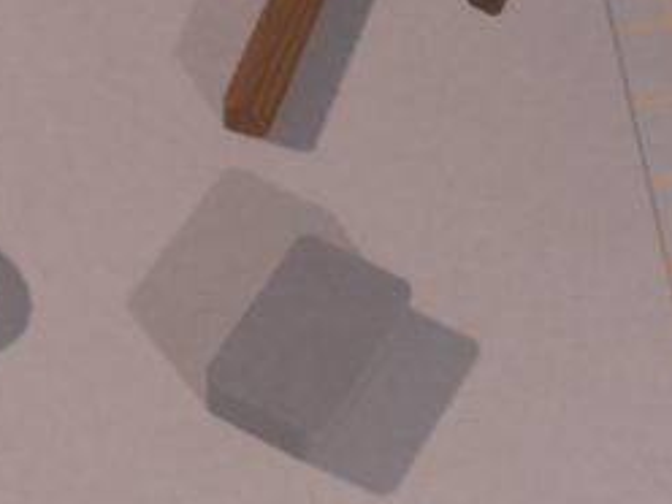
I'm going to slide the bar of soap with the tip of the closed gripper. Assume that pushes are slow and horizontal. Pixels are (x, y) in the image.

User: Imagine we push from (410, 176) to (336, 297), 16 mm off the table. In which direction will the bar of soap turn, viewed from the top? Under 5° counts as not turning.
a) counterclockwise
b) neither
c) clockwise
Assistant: b
